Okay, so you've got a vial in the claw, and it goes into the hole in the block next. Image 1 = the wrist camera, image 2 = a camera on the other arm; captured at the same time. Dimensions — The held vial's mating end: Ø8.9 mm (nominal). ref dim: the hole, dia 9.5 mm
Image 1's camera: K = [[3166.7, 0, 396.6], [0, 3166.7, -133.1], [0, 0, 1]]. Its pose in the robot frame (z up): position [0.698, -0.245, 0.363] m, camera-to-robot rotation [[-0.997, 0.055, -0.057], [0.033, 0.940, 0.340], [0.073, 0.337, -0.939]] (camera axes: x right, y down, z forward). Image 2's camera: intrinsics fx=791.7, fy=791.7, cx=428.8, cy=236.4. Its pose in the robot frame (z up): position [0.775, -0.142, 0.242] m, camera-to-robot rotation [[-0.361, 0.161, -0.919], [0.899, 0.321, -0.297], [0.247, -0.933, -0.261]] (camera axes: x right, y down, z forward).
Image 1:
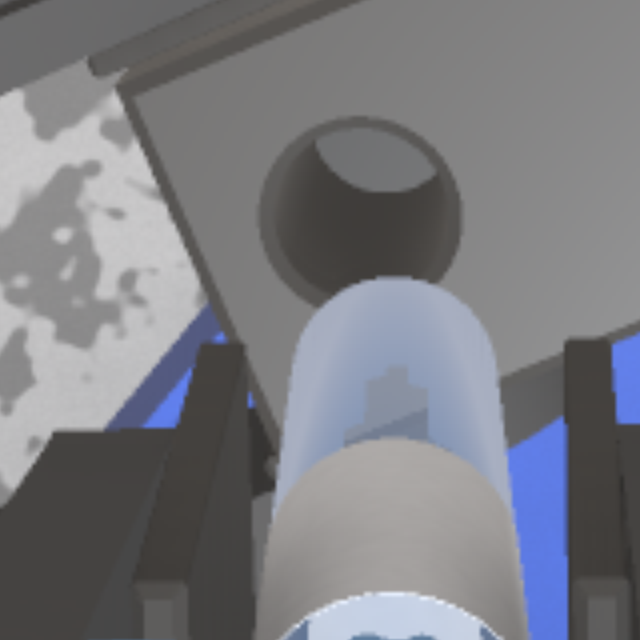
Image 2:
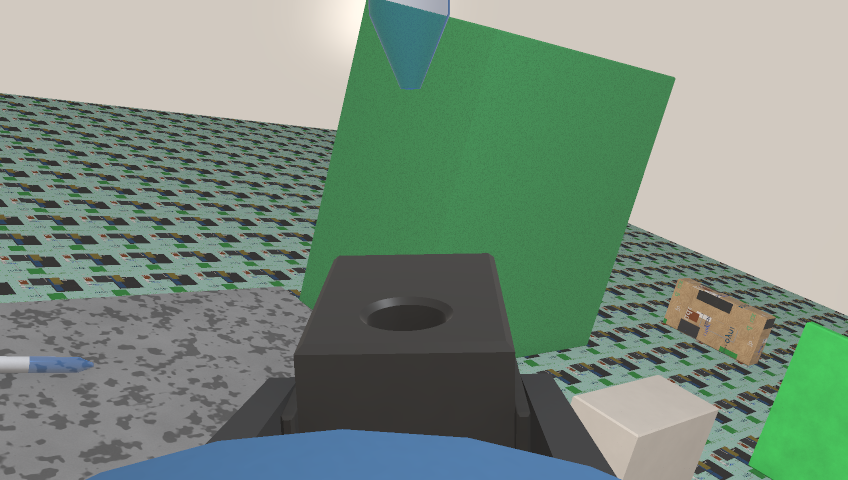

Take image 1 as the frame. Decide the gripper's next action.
Tilt the vial's rear end 2 degrees left, pivoting on its tip. Move the vial 3 mm left. Then slide it straight in.
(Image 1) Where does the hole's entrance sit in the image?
(360, 217)
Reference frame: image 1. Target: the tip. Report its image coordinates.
(394, 333)
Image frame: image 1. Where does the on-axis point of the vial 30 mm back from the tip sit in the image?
(393, 532)
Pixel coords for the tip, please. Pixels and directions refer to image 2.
(410, 88)
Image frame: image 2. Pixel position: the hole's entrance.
(406, 312)
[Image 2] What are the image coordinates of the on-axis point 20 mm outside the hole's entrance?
(401, 144)
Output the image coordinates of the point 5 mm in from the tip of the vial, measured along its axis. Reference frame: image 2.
(409, 42)
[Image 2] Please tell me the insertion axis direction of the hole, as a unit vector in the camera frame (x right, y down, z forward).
[0.02, 0.96, 0.27]
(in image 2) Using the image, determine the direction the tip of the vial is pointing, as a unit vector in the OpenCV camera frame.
[0.01, 0.97, 0.24]
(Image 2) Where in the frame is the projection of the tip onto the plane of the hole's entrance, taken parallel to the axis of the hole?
(416, 304)
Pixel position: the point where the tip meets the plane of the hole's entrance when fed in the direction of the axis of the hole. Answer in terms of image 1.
(414, 216)
